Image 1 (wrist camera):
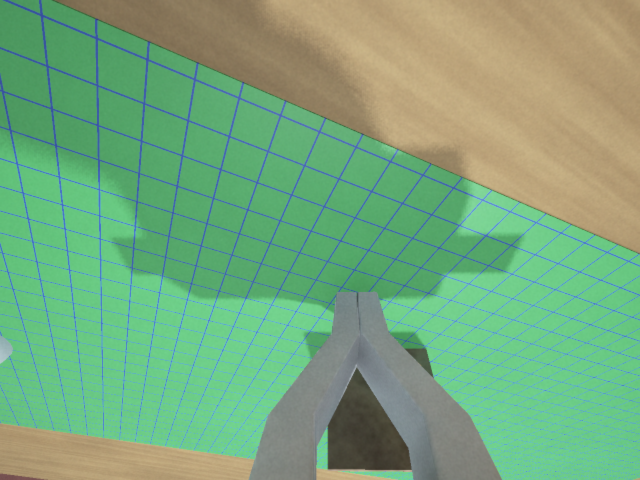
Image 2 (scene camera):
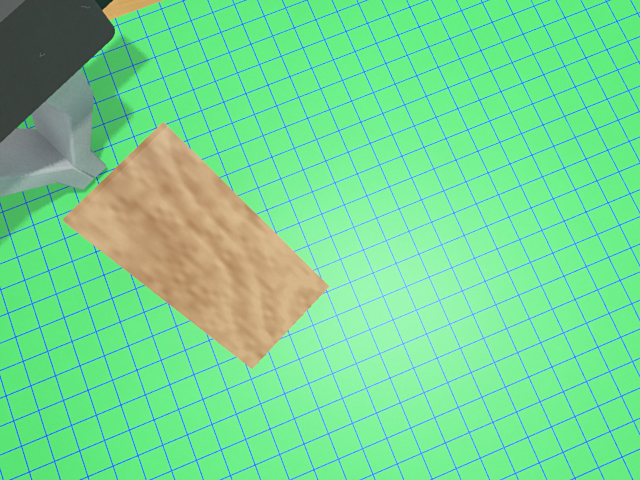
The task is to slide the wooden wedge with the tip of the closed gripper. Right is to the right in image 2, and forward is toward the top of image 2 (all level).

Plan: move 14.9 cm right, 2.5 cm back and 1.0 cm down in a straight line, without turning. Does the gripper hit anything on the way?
Yes.
